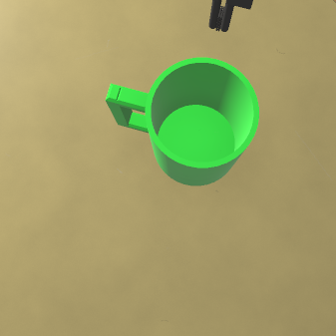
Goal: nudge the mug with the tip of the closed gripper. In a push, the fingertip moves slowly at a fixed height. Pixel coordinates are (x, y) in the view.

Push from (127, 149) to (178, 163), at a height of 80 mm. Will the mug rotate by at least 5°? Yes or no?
Yes
